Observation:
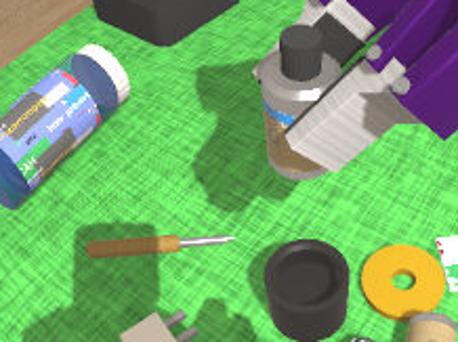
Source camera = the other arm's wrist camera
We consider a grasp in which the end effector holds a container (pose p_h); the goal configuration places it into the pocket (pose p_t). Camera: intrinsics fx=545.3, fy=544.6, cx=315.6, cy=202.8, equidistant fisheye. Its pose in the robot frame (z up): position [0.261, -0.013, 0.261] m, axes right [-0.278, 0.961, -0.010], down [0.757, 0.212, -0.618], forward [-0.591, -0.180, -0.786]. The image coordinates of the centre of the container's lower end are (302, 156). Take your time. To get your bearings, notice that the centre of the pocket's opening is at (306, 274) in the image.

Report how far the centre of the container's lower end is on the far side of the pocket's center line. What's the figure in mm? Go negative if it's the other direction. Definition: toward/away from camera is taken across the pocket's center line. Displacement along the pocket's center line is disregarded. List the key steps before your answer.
Leading end at (302, 156), pocket at (306, 274)
Gap along the axis ≈ 84.4 mm
Pushed straight in, it lands at (307, 277)
Its miss has a component of 3.4 px nearer to the camera
Scale that way ≈ 1.79 px/mm
Offset = 3.4 / 1.79 = 1.9 mm
Answer: -1.9

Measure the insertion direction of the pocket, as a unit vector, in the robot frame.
[0.00, 0.00, -1.00]

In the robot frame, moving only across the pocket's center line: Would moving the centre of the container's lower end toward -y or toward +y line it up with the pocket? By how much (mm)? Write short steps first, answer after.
Move to the right ≈ -0.5 mm, along [-0.32, 0.95, 0.00]
Move further from the camera ≈ 1.9 mm, along [-0.95, -0.32, 0.00]
y: -0.5 × 0.95 + 1.9 × -0.32 = -1.1 mm
Answer: -y, 1.1 mm

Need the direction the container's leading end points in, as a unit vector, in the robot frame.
[-0.04, -0.03, -1.00]

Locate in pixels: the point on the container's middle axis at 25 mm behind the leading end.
(301, 105)

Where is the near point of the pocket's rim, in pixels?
(308, 302)

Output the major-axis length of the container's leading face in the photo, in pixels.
58 px

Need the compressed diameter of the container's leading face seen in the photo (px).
44 px

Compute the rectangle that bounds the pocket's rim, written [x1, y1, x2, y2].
[274, 247, 339, 302]

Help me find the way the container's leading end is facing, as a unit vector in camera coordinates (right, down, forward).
[-0.01, 0.58, 0.81]

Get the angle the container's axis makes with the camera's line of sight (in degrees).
40 deg

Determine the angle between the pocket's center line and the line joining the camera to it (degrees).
31 deg

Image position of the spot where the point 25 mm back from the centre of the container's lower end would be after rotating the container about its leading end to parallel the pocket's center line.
(300, 103)
